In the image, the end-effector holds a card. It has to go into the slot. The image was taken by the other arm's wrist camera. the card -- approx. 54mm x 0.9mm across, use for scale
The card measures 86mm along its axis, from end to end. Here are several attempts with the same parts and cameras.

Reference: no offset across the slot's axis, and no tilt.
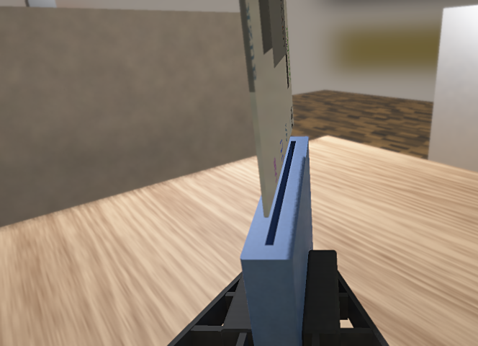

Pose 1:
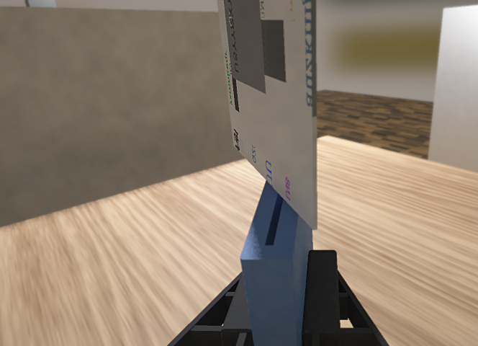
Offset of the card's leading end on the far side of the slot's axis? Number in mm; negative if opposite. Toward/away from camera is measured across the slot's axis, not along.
0.8
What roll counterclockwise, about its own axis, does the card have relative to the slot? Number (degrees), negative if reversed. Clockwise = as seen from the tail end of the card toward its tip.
30
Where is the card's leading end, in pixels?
(265, 177)

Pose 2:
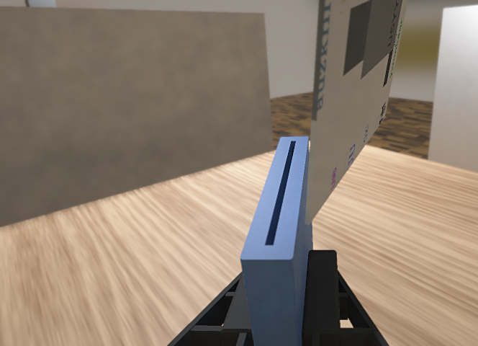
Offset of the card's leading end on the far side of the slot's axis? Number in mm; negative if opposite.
1.0
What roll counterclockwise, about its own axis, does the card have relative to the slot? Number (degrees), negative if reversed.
-23
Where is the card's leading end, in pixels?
(353, 159)

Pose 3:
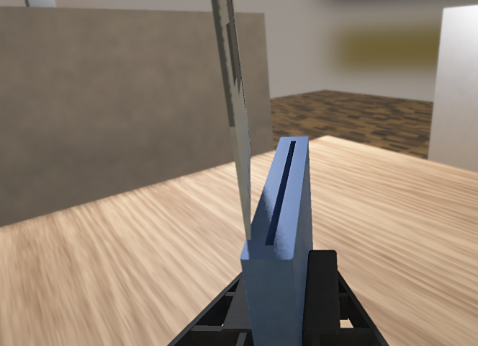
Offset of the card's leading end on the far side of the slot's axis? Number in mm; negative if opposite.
2.2
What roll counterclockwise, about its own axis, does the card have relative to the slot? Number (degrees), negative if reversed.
11
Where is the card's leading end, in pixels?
(249, 178)

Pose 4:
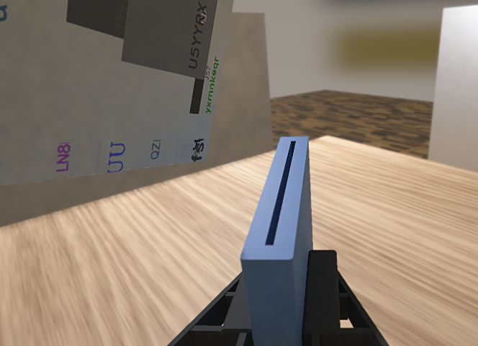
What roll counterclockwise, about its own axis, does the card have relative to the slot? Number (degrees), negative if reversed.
-19
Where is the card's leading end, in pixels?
(129, 169)

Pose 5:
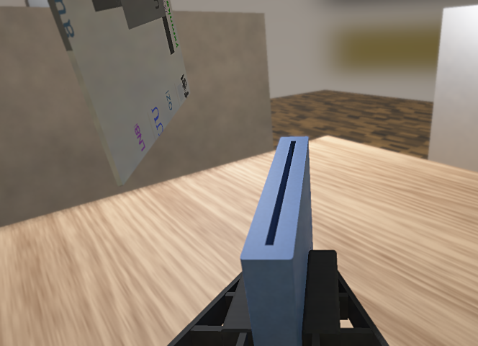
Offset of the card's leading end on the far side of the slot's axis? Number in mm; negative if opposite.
7.7
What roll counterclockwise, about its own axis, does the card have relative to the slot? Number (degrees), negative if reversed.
7
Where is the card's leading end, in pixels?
(164, 127)

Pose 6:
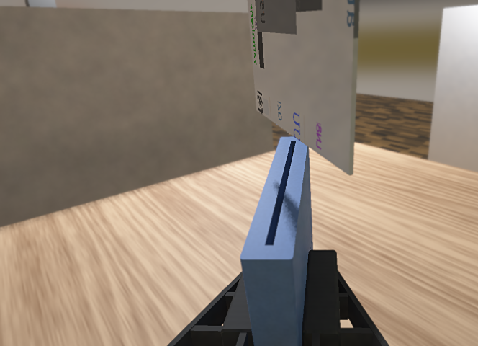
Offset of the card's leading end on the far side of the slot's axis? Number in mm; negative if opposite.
-0.4
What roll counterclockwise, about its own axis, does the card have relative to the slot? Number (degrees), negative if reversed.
28
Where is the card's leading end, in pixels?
(291, 134)

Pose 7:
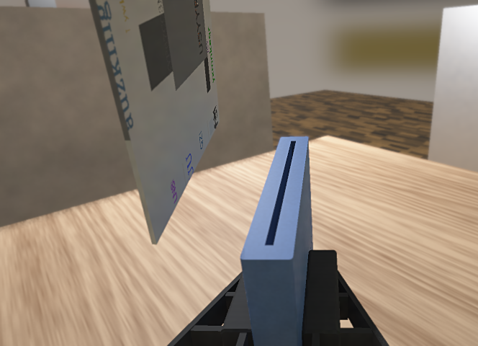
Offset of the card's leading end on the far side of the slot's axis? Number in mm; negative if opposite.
5.7
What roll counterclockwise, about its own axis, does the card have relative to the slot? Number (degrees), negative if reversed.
2
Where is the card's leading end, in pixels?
(194, 167)
